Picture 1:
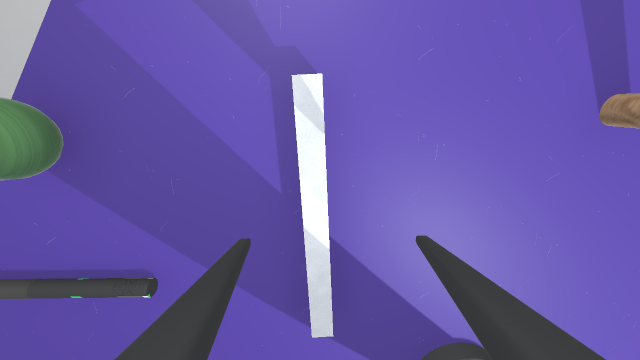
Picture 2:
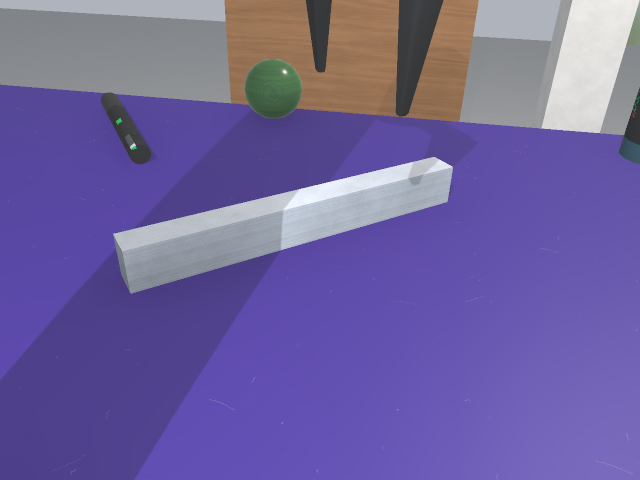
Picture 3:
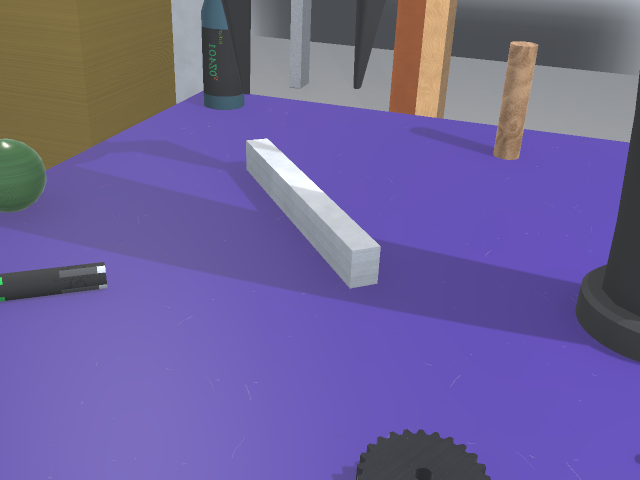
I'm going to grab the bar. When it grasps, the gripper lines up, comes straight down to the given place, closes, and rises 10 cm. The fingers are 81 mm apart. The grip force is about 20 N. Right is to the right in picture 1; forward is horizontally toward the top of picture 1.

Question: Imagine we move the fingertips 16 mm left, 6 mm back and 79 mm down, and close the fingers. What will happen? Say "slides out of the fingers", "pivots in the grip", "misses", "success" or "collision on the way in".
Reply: success
